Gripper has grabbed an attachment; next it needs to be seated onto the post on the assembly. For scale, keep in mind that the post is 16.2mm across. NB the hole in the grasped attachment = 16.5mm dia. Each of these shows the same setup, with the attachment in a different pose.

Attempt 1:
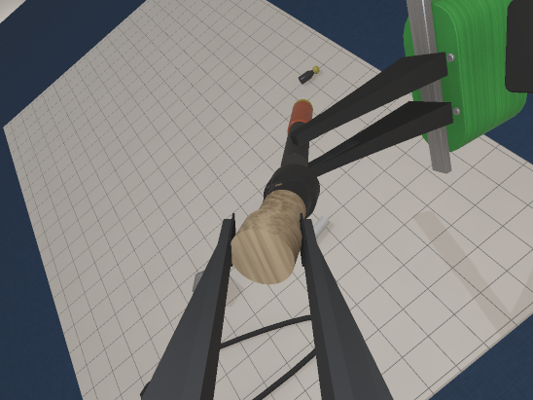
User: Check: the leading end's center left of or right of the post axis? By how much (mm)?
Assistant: 2.1 mm right

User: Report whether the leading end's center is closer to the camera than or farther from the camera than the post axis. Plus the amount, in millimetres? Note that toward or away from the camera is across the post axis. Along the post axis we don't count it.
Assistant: 0.5 mm closer

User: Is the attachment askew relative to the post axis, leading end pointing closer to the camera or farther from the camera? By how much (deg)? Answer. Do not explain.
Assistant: 0°
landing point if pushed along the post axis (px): [297, 166]

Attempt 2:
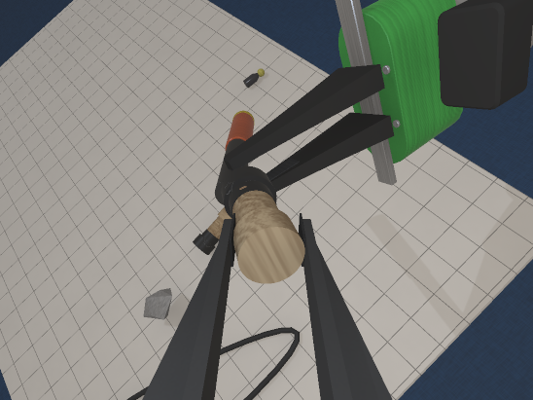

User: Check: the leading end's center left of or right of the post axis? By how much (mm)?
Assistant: 8.6 mm right

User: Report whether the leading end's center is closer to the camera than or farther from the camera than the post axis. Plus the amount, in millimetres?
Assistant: 5.8 mm closer

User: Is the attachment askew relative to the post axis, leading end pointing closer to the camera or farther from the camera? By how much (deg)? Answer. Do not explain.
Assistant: 6° farther
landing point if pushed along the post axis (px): [246, 187]

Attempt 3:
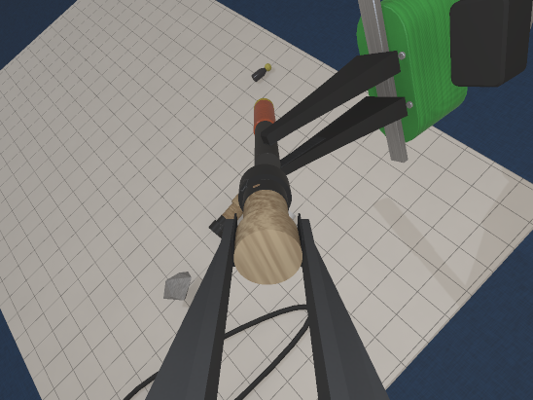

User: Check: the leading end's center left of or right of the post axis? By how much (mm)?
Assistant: 2.3 mm left

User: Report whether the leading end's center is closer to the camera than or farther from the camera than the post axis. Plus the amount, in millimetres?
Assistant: 1.7 mm closer

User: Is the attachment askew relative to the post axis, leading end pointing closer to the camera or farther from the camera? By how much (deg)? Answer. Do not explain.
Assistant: 2° farther
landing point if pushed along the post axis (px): [263, 162]

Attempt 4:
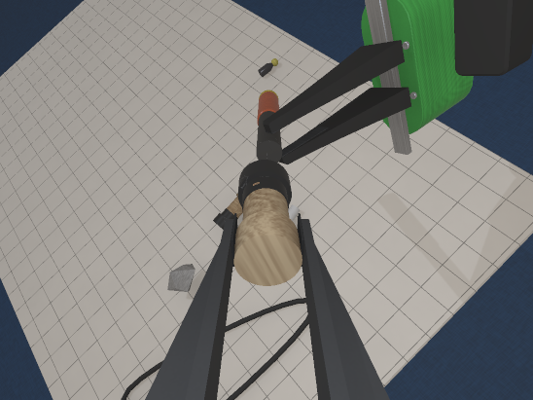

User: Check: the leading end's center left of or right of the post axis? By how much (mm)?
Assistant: 2.8 mm left

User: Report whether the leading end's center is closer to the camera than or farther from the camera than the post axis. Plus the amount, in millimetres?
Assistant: 1.2 mm farther

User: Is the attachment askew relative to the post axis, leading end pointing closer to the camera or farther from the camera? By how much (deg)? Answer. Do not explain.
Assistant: 2° closer
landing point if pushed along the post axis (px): [264, 155]

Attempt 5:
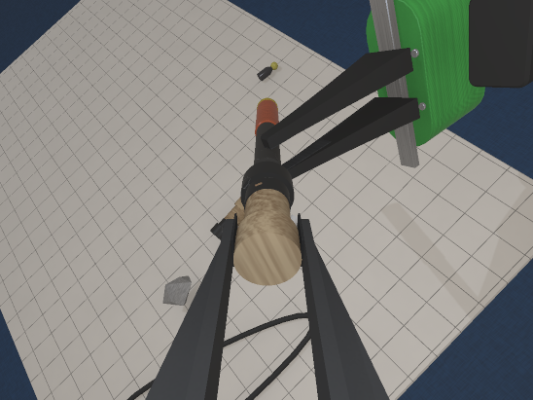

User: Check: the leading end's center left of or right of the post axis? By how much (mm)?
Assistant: 0.0 mm

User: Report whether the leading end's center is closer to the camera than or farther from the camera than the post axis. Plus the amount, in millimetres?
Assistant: 0.0 mm

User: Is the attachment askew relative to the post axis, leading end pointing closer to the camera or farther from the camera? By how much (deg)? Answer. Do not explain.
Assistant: 0°
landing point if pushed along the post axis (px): [267, 170]
